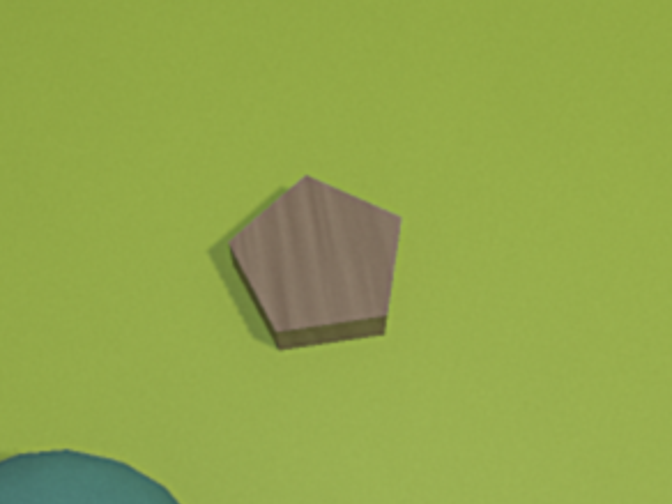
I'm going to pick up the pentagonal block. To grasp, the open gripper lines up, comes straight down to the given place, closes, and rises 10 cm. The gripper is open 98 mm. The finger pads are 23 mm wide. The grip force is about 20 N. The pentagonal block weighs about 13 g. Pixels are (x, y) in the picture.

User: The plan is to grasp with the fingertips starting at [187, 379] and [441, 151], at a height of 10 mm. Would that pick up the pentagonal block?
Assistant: Yes.
